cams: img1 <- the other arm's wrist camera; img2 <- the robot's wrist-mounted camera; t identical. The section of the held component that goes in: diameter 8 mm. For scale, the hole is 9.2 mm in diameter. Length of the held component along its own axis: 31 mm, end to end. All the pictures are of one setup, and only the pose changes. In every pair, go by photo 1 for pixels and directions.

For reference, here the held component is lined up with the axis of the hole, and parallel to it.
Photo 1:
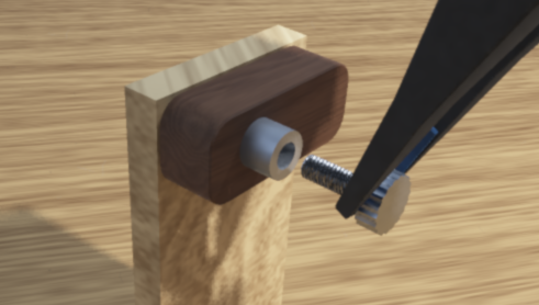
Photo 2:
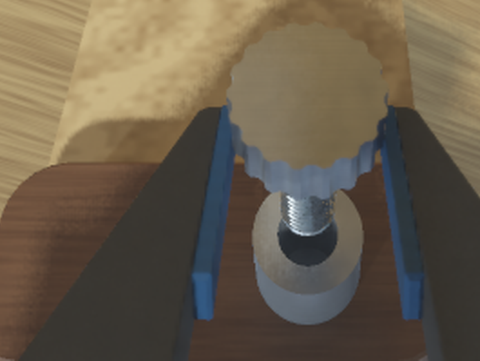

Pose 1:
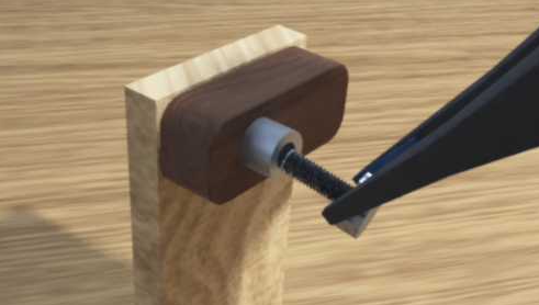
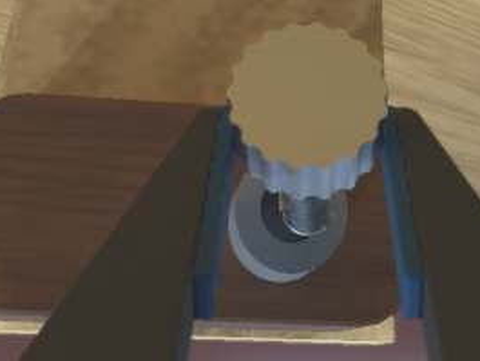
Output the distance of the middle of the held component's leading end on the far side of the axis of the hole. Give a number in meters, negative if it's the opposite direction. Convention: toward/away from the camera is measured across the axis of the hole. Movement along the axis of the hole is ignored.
-0.0019

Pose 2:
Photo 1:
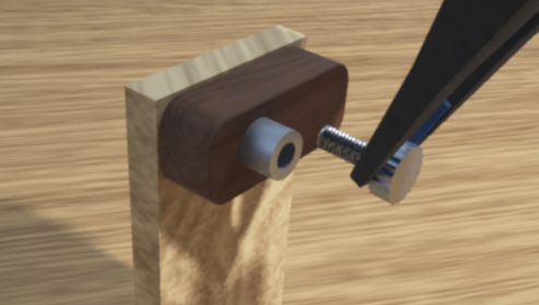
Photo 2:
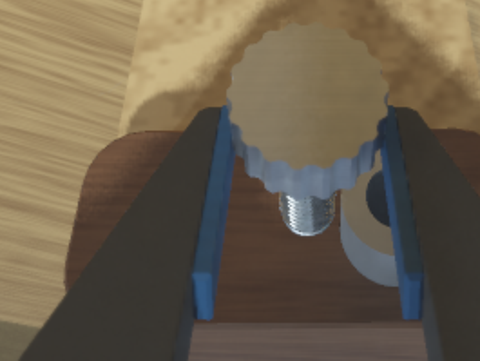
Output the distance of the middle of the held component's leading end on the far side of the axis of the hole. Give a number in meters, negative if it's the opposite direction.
0.0091
